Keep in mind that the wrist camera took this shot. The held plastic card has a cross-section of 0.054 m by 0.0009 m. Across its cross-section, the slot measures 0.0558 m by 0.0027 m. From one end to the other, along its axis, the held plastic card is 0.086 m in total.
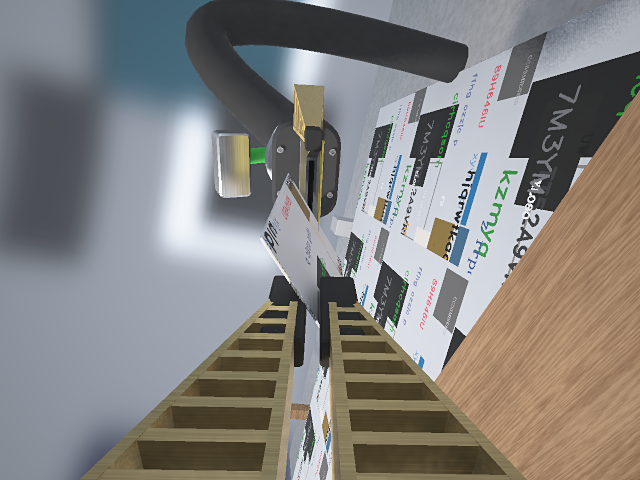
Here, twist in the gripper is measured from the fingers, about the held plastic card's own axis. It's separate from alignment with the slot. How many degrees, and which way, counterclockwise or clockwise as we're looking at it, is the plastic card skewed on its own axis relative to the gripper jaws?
31 degrees counterclockwise
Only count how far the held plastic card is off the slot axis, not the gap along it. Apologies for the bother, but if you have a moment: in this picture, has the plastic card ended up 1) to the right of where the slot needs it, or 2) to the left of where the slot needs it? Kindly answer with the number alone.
1
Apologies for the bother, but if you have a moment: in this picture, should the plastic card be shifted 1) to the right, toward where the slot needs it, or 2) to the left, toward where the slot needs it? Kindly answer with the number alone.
2
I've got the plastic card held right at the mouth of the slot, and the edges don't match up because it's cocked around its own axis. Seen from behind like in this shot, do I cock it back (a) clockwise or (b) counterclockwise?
a
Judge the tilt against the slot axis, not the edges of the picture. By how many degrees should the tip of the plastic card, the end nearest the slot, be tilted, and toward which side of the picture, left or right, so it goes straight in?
2° to the right
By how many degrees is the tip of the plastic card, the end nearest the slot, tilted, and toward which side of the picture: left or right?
2° to the left
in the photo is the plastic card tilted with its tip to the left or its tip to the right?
left
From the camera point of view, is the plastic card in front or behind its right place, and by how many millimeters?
Behind, 0.9 mm
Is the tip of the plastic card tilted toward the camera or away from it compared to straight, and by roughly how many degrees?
Away from the camera, 2°
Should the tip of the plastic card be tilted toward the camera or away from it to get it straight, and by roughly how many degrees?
Toward the camera, 2°
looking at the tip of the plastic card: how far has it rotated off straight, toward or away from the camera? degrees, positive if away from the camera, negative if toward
+2°
